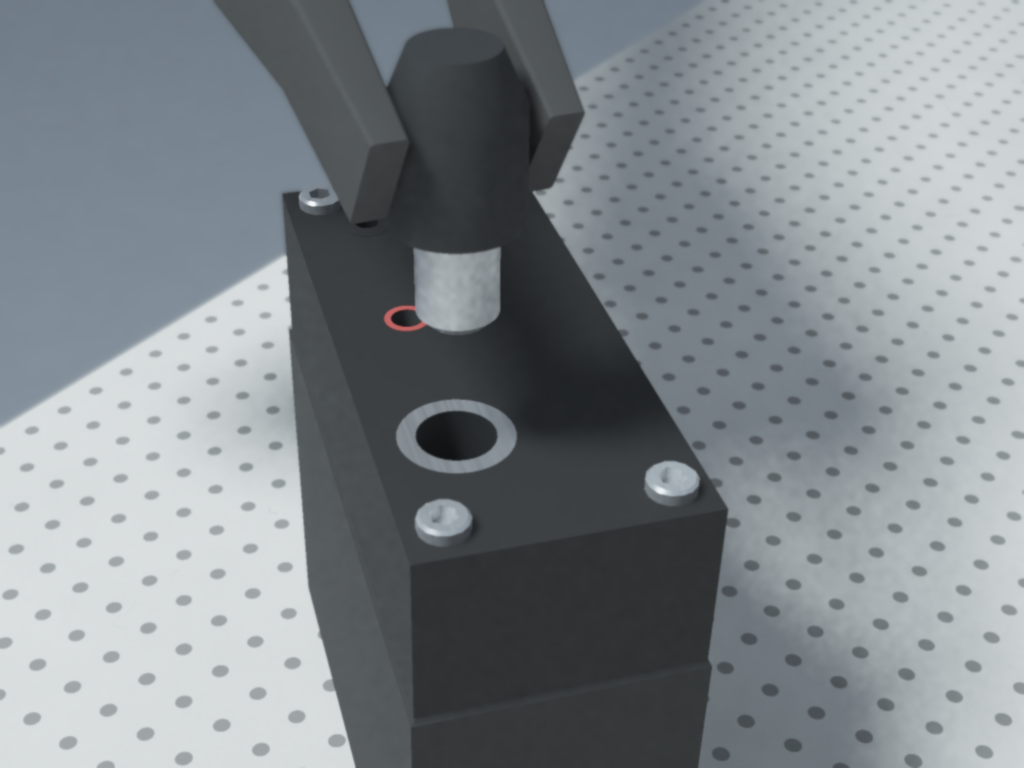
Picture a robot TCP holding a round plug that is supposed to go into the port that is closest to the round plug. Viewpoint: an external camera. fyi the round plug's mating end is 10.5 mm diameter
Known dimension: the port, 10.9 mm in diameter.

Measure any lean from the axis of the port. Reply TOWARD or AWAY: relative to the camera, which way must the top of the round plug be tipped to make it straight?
TOWARD
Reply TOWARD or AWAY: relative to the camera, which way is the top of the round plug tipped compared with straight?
AWAY
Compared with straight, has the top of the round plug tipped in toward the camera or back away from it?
It has tipped 1.7 degrees back away from the camera.
